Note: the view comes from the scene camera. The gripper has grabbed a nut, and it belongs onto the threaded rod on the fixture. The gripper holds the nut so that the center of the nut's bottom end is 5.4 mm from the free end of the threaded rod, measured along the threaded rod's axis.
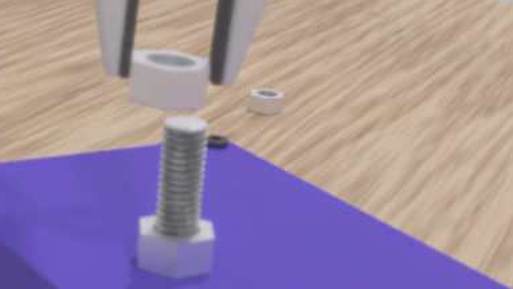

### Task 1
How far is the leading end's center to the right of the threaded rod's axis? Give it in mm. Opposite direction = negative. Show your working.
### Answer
Leading end at (165, 99), threaded rod at (186, 122)
Gap along the axis ≈ 5.4 mm
Pushed straight on, it lands at (163, 130)
Its miss has a component of 22.2 px to the left
Scale that way ≈ 5.87 px/mm
Offset = 22.2 / 5.87 = 3.8 mm
Answer: -3.8

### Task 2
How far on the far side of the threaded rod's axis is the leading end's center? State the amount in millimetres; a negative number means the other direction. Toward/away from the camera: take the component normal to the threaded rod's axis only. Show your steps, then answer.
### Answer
Leading end at (165, 99), threaded rod at (186, 122)
Gap along the axis ≈ 5.4 mm
Pushed straight on, it lands at (163, 130)
Its miss has a component of 10.0 px nearer to the camera
Scale that way ≈ 1.71 px/mm
Offset = 10.0 / 1.71 = 5.8 mm
Answer: -5.8

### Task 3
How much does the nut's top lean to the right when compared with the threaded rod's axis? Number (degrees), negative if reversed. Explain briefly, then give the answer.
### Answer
Leading end at (165, 99)
10 mm back along its center line: (173, 41)
If it were straight, that would be at (170, 41)
The difference has a component of 3.0 px to the right
At about 6.08 px/mm, that's 3.0 / 6.08 = 0.5 mm
Its top leans asin(0.5 / 10) = 3° that way, so its leading end points to the left
Answer: 3
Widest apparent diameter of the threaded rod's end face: 44 px
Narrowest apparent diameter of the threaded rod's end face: 13 px
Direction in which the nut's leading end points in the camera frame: [-0.12, 0.95, 0.30]
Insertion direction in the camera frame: [-0.07, 0.95, 0.31]
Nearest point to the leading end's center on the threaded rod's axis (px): (188, 92)
